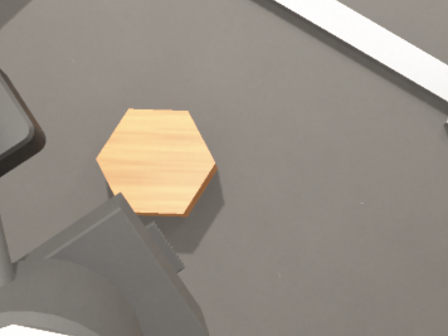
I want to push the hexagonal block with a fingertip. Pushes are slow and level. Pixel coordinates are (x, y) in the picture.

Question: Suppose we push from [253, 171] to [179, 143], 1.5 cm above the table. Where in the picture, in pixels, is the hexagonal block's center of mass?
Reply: [158, 164]

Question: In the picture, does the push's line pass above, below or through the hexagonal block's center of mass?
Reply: Above it

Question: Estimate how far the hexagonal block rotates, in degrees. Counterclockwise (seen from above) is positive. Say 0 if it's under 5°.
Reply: 18
